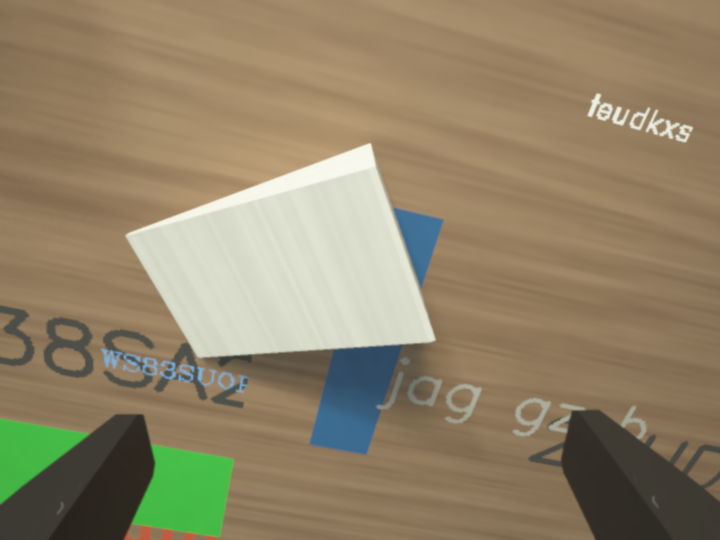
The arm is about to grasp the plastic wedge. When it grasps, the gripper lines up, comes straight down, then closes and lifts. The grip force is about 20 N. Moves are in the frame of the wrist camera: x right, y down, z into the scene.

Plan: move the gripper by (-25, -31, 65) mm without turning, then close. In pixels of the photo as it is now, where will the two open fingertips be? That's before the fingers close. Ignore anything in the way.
(165, 271) and (402, 270)

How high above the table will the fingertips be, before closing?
25 mm

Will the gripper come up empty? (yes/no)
yes
